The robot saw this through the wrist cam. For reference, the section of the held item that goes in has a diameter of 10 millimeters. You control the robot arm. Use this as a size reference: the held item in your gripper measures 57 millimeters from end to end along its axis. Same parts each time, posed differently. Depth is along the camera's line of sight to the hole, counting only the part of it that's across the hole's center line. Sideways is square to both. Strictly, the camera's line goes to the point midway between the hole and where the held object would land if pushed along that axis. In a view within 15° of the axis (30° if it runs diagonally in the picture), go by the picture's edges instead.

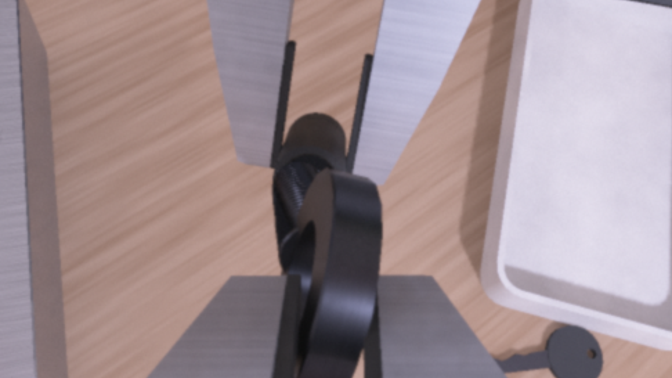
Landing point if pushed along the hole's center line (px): [298, 181]

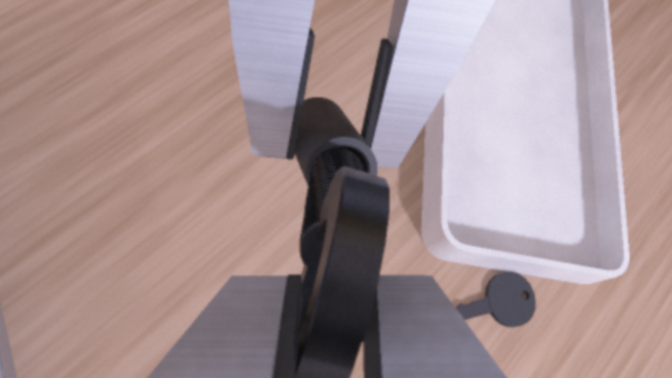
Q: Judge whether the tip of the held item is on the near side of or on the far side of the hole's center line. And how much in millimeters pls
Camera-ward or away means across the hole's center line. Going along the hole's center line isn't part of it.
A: 1.2 mm to the near side
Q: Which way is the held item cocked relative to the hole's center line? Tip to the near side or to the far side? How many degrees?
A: 6.1 degrees to the far side
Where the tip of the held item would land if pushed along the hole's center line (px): [335, 169]

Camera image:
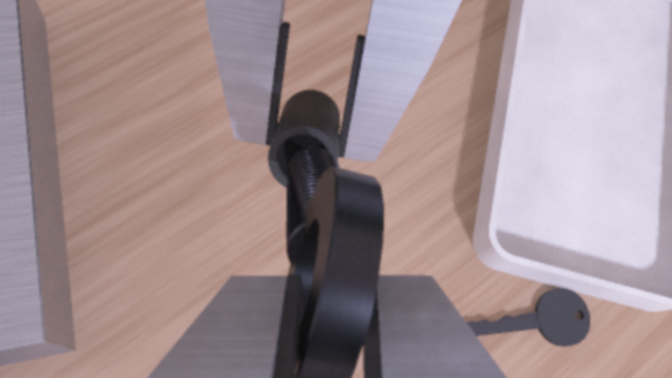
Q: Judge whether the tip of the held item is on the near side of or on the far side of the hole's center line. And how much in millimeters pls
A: 1.3 mm to the near side
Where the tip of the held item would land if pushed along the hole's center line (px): [315, 155]

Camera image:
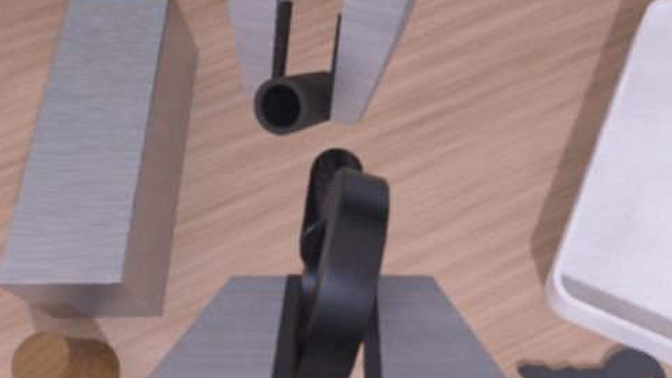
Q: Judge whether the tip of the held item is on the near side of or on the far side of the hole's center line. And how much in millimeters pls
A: 20.9 mm to the near side
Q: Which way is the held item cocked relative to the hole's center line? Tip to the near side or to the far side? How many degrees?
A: 14.3 degrees to the far side
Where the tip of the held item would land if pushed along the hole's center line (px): [382, 146]

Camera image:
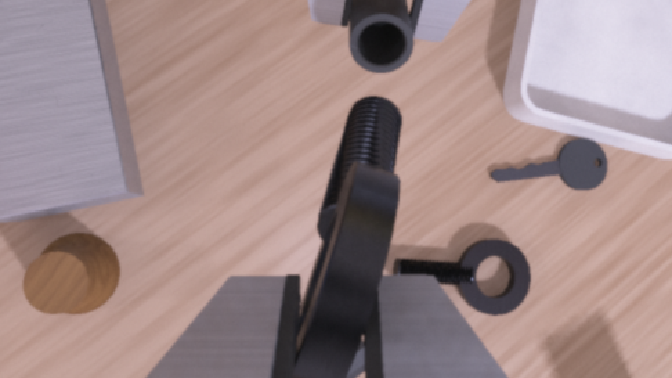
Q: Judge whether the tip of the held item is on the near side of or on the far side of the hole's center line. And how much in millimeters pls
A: 0.6 mm to the far side
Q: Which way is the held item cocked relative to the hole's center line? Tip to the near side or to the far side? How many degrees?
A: 0.7 degrees to the far side
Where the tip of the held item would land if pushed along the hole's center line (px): [371, 47]

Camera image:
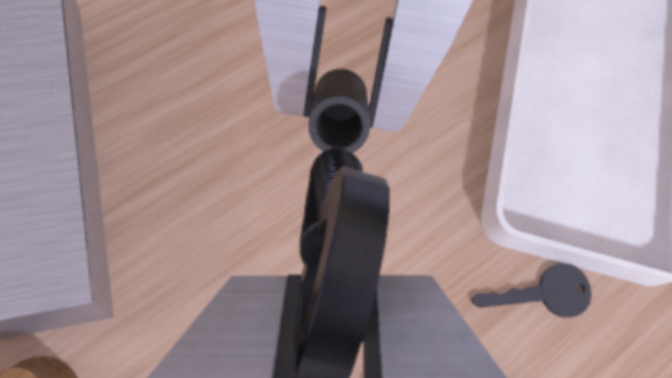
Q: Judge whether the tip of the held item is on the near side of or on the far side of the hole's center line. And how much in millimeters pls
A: 0.0 mm
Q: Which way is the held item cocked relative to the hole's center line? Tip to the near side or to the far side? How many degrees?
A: 0.0 degrees
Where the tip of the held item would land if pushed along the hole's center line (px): [339, 126]

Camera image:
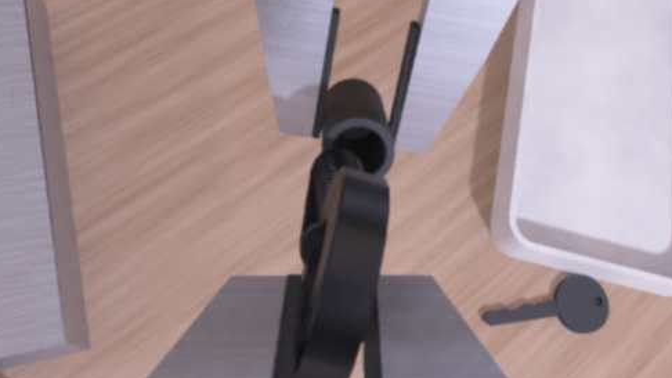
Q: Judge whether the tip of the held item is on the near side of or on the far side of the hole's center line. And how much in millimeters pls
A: 2.5 mm to the far side
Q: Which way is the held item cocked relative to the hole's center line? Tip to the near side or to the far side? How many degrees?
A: 1.5 degrees to the far side
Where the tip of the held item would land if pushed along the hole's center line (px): [336, 167]

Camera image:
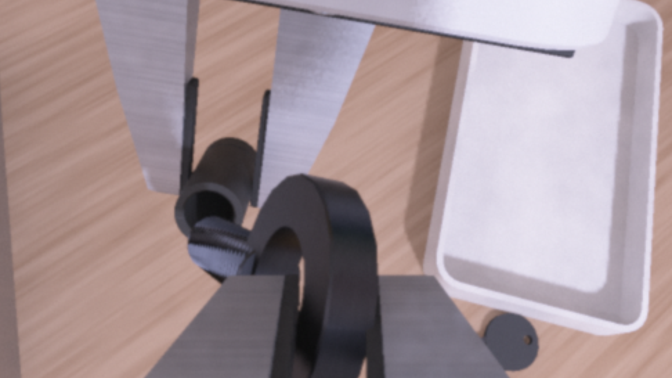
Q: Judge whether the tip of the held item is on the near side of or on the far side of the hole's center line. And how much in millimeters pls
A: 2.0 mm to the near side
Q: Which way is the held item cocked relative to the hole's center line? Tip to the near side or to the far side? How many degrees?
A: 25.3 degrees to the far side
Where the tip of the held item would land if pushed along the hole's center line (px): [225, 211]
